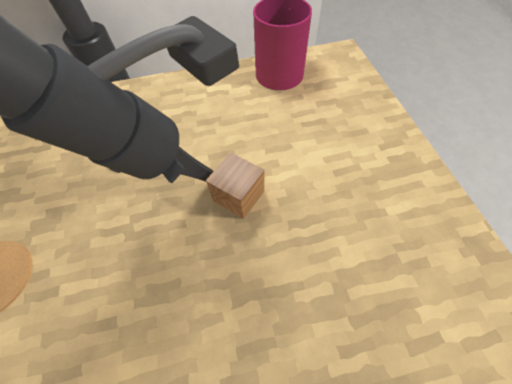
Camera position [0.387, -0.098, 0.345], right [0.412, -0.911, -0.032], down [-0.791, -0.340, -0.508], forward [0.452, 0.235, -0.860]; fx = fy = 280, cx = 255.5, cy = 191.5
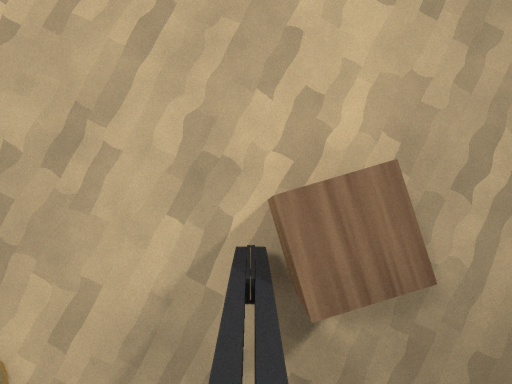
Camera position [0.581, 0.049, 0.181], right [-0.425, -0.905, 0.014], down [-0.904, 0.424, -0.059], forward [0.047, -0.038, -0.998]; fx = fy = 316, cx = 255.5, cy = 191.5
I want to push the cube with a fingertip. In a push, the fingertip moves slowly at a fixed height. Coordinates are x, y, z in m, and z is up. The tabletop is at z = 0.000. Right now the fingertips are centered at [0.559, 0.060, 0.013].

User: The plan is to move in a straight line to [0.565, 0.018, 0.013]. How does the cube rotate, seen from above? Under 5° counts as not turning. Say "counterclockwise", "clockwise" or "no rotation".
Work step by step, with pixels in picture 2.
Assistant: The push goes from [250, 256] to [316, 213].
In picture 2, it goes mostly right.
The center of mass is at [337, 234]. Projected to the push's height, it's at [330, 232].
The push's line passes above the center of mass.
Pushing right, above the center of mass, turns it clockwise.
Answer: clockwise

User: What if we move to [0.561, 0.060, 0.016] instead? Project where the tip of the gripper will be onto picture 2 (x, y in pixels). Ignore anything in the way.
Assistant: [249, 254]
